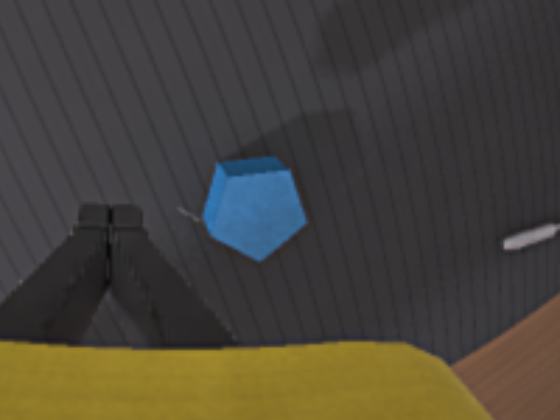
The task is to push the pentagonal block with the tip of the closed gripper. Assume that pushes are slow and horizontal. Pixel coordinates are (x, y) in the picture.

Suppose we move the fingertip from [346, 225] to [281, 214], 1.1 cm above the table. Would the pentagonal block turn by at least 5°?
No.
